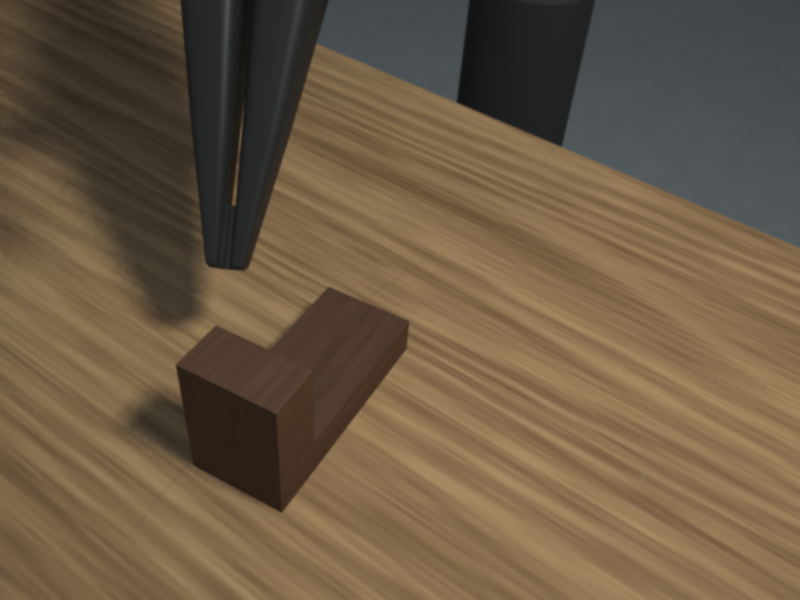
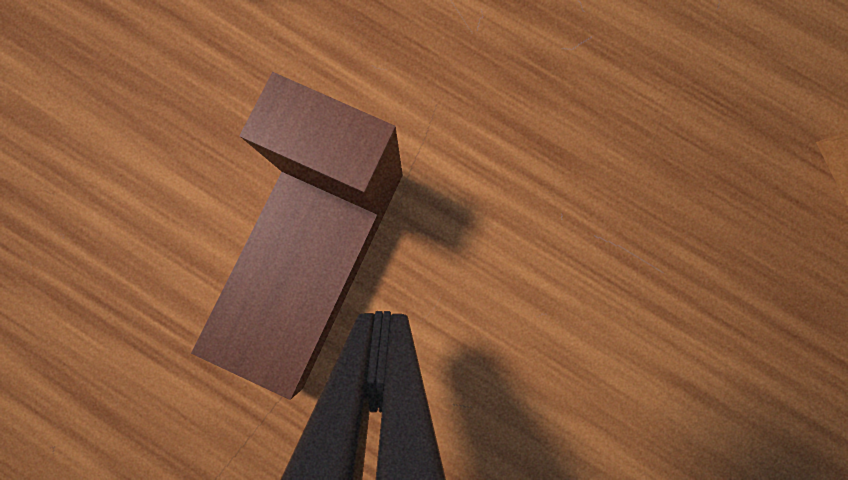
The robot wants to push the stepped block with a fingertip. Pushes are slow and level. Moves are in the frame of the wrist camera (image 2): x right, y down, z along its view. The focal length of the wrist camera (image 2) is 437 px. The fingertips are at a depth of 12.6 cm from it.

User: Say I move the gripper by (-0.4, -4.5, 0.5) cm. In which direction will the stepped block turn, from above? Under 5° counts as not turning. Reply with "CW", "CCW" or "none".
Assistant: CCW

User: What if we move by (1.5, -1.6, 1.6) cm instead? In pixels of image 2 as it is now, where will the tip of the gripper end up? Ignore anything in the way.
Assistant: (435, 268)

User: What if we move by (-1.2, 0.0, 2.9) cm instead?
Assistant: (356, 310)

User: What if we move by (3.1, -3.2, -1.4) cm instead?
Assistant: (500, 211)

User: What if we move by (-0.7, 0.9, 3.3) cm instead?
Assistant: (374, 332)
